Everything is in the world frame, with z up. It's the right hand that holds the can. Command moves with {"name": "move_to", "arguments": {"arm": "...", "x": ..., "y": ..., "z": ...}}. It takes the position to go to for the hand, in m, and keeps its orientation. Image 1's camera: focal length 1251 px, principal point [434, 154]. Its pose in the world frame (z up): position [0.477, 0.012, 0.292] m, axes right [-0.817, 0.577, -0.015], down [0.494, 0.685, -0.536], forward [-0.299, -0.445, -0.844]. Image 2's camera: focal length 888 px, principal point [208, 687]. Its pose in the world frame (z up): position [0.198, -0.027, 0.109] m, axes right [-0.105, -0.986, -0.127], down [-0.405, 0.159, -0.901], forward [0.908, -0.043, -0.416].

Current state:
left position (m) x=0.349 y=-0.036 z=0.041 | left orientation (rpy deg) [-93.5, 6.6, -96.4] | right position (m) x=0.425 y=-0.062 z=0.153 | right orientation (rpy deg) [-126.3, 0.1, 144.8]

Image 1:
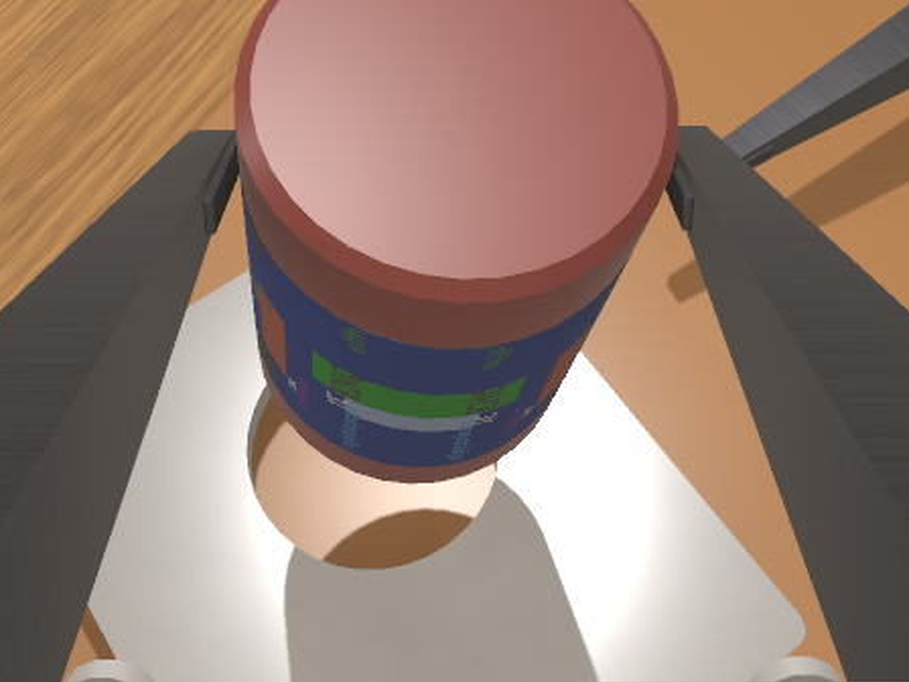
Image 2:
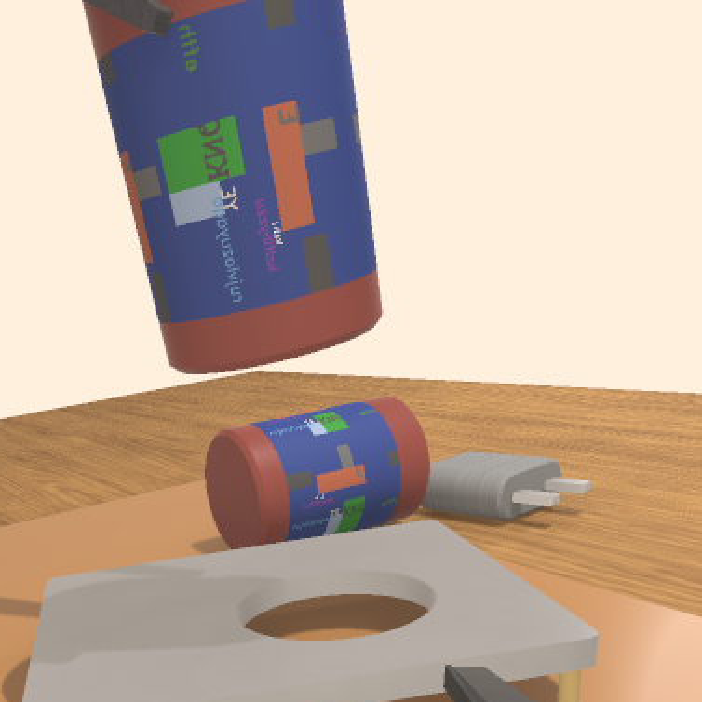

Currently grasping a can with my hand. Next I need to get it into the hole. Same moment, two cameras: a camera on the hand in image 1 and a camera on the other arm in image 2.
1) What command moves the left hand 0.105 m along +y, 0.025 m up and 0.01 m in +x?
{"name": "move_to", "arguments": {"arm": "left", "x": 0.359, "y": 0.069, "z": 0.066}}
